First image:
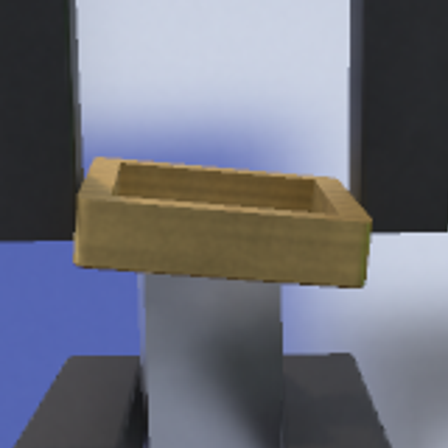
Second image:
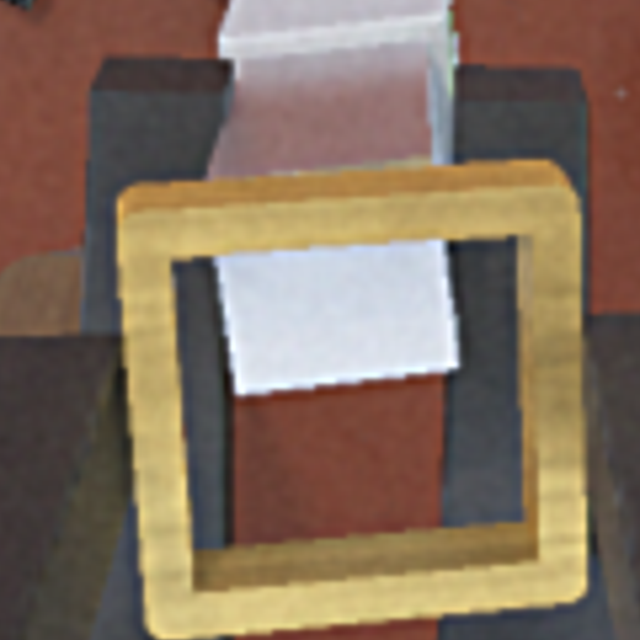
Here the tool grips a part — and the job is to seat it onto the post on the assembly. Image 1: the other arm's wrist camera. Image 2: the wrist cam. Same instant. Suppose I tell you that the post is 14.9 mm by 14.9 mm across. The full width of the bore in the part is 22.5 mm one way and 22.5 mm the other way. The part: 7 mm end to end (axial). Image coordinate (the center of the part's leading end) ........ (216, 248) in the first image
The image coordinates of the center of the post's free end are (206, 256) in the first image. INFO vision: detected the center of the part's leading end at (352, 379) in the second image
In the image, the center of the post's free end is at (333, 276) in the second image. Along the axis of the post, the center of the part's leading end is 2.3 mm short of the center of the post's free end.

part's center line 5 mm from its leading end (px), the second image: (358, 405)
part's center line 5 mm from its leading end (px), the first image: (220, 203)
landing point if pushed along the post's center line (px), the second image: (353, 367)
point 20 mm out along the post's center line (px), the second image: (322, 382)
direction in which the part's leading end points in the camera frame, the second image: [-0.18, -0.28, 0.94]
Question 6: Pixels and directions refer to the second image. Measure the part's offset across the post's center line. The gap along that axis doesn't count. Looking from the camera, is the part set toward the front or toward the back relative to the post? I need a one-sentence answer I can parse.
It is set toward the back.
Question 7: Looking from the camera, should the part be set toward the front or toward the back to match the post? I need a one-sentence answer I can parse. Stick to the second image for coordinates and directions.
It should be set toward the front.
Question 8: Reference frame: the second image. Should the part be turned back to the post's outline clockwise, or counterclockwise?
counterclockwise
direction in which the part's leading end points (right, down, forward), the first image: [-0.10, 0.97, 0.21]
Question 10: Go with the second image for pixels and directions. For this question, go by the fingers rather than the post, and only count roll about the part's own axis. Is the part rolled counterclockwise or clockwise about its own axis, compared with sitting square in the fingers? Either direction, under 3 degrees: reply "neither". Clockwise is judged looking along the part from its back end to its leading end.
neither
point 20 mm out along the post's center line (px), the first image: (202, 79)
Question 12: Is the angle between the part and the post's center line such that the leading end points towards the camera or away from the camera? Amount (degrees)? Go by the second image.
away, 1 degree
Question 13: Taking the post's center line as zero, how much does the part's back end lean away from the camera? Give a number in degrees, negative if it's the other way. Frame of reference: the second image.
-1
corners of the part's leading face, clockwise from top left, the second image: (116, 184), (561, 156), (569, 558), (148, 597)
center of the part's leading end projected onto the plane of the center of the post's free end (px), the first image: (217, 269)
